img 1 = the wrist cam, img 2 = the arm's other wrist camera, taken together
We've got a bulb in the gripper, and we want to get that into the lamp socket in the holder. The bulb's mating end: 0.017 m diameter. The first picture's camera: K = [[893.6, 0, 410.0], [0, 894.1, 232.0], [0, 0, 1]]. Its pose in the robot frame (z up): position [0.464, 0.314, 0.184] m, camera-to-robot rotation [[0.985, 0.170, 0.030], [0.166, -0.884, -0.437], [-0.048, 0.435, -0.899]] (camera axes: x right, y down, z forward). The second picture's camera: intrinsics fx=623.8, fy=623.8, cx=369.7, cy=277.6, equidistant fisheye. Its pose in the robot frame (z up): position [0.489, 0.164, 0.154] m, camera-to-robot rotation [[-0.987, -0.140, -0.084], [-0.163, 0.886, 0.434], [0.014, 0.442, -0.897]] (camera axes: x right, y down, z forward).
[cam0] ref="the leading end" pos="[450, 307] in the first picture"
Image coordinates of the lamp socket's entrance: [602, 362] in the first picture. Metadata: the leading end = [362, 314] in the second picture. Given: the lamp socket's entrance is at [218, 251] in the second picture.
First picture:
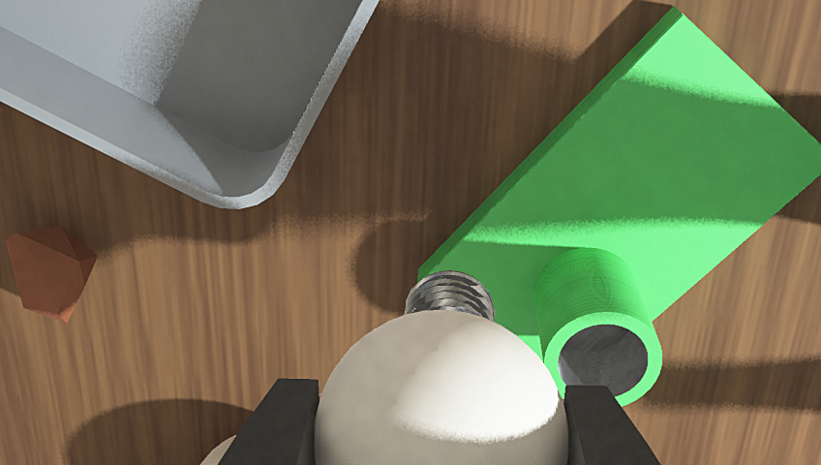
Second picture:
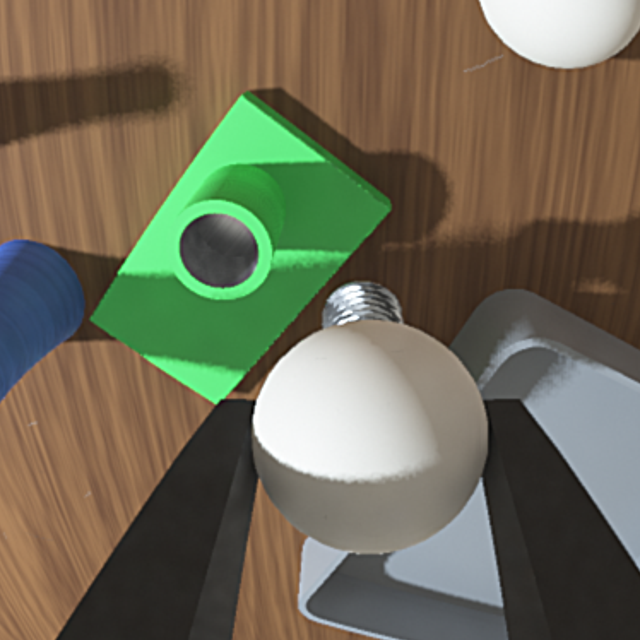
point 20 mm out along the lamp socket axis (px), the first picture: [619, 426]
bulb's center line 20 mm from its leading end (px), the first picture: [445, 366]
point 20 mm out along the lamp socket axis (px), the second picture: [196, 295]
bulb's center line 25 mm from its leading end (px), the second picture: [366, 385]
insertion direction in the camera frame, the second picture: [-0.01, -0.44, 0.90]
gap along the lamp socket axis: 3.2 mm
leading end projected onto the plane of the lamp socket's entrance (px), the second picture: [362, 306]
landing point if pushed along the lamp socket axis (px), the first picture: [450, 299]
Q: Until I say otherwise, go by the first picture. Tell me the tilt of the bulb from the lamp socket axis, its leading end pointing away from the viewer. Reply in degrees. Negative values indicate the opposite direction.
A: +1
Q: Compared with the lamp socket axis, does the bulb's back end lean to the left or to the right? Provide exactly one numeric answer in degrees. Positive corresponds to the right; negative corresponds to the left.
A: -1
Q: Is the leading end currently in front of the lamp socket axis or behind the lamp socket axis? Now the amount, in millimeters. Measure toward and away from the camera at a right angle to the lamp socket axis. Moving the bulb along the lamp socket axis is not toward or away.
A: 18.3 mm in front
